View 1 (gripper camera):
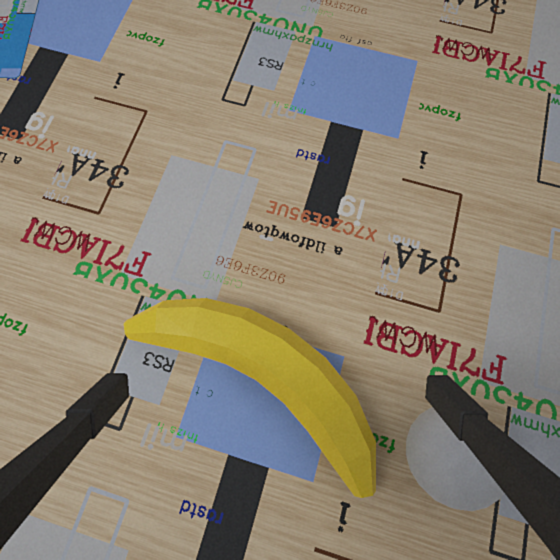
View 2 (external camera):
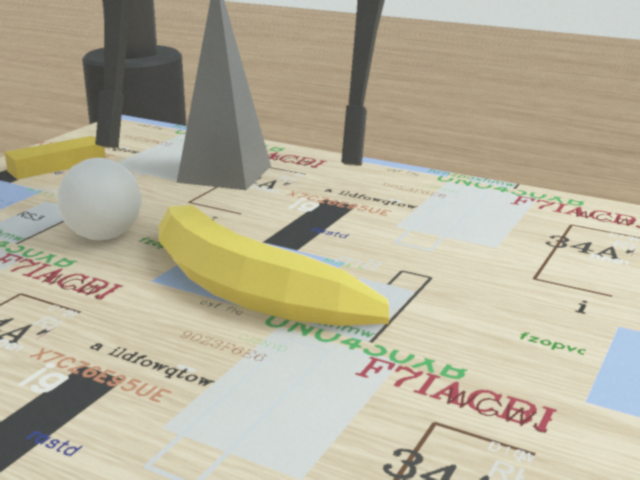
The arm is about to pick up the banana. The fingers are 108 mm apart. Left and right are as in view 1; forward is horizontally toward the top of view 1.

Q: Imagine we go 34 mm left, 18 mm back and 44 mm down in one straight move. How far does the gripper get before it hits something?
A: About 47 mm
